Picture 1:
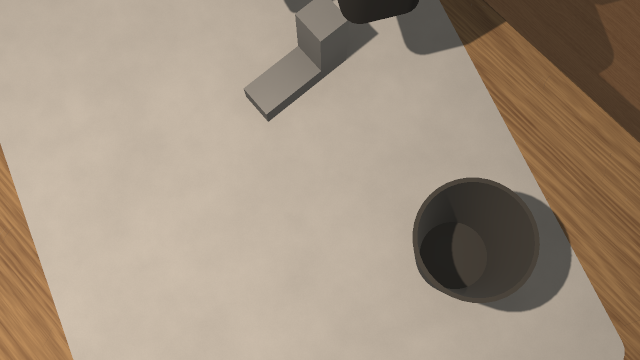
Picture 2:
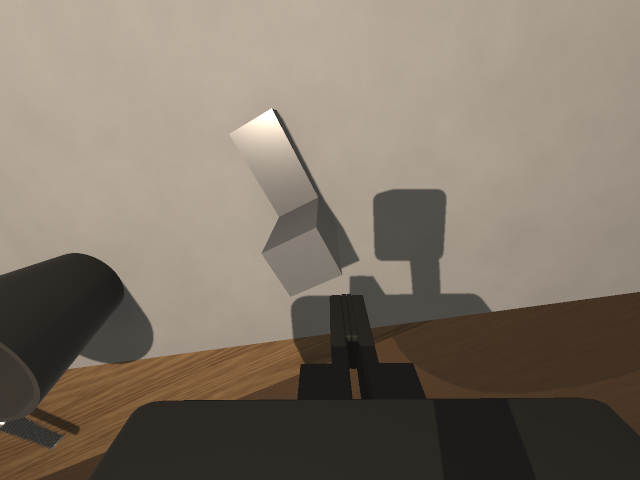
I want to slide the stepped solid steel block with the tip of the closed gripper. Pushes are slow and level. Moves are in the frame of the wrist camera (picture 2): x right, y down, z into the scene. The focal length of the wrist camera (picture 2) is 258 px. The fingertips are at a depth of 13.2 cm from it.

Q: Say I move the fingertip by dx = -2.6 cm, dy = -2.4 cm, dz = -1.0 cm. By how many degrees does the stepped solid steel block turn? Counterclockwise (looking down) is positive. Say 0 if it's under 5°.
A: -15

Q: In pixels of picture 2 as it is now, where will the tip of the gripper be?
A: (293, 263)
